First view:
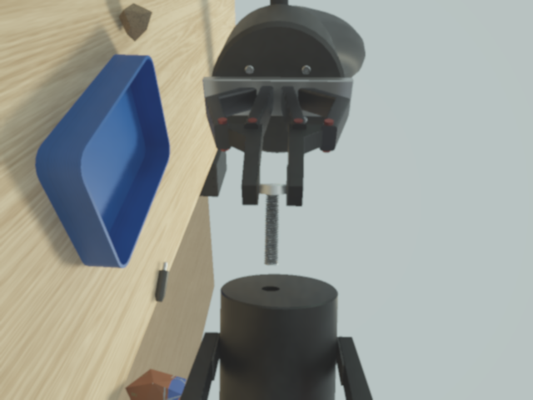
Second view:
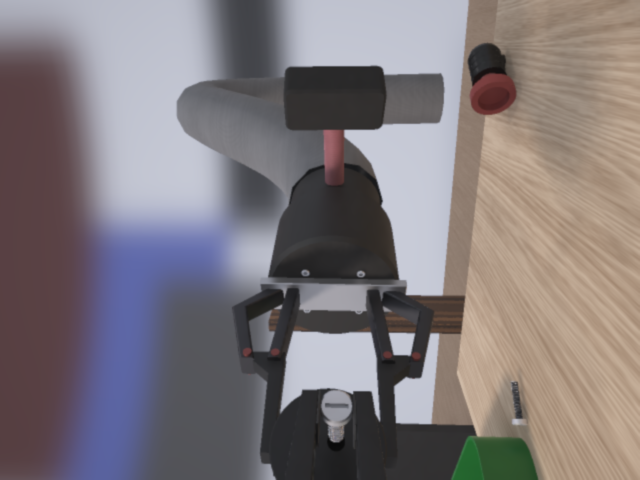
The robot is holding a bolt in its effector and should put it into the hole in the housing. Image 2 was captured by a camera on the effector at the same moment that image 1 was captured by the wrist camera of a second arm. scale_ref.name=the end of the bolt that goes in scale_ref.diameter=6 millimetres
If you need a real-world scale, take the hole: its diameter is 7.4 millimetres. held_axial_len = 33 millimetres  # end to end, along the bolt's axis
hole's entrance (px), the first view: (270, 288)
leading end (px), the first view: (271, 264)
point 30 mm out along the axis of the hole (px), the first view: (272, 215)
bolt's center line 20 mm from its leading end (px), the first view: (272, 215)
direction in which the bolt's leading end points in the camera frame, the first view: [-0.02, 1.00, 0.06]
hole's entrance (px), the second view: (336, 441)
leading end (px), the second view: (336, 434)
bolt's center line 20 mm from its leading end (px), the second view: (336, 417)
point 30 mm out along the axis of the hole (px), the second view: (336, 417)
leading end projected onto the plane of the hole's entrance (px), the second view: (336, 441)
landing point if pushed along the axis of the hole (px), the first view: (270, 288)
